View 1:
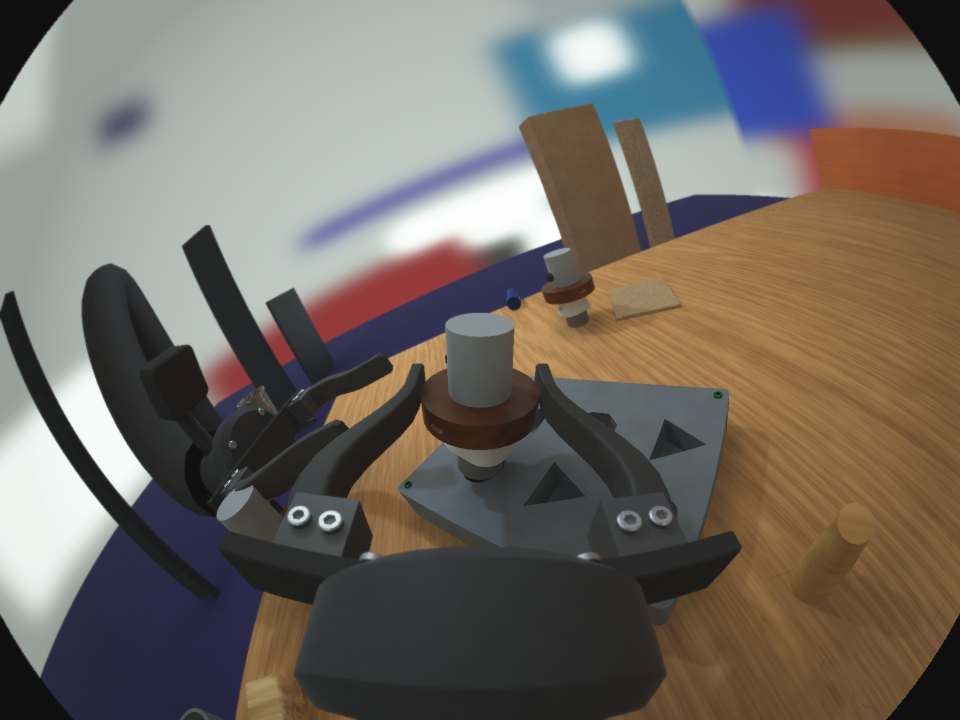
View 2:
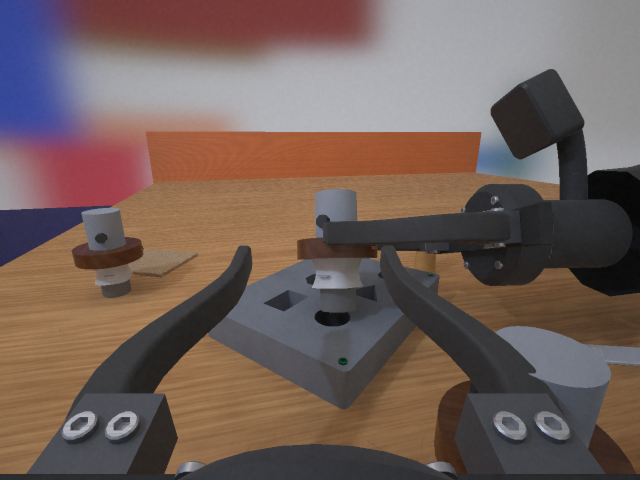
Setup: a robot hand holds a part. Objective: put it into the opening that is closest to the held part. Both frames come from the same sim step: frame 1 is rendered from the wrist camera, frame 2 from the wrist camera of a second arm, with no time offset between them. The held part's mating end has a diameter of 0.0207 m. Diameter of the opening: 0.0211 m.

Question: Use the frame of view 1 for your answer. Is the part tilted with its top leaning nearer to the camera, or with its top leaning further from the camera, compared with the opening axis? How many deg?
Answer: Nearer, 8 degrees

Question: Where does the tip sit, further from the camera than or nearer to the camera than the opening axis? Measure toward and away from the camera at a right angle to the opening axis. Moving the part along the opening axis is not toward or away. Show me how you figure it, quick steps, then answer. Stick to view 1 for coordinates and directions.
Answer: View 1: tip at (480,464), opening at (483,465)
View 2: tip at (338,310), opening at (332,316)
Let g be the gap along the axis, d the offset away from view 1's camera, and s the offset to the right in view 1
s ≈ -1.3 mm
In view 1 it looks 1.2 mm out along the axis: 0.76 g + 0.65 d = 1.2
In view 2 it looks 3.9 mm out along the axis: 0.86 g - 0.22 d + 0.45 s = 3.9
Solving: g = 4.4 mm, d = -3.3 mm
=> Nearer

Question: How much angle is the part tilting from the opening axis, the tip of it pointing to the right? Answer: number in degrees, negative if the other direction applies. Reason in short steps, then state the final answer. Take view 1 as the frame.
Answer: Tip at (480,464)
50 mm back along its center line: (480,368)
If it were straight, that would be at (432,376)
The difference has a component of 45.2 px to the right
At about 2.61 px/mm, that's 45.2 / 2.61 = 17.3 mm
Its top leans asin(17.3 / 50) = 20° that way, so its tip points to the left
=> -20

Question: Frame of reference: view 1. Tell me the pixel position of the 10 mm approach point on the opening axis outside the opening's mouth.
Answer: (475,451)

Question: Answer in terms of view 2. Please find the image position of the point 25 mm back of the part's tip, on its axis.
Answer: (337,266)

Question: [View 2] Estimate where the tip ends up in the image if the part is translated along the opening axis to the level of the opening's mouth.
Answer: (338,316)

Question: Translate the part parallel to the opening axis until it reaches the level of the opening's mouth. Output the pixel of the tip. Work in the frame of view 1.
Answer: (483,470)

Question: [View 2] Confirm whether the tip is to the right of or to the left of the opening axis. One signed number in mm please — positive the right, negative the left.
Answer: 3.5
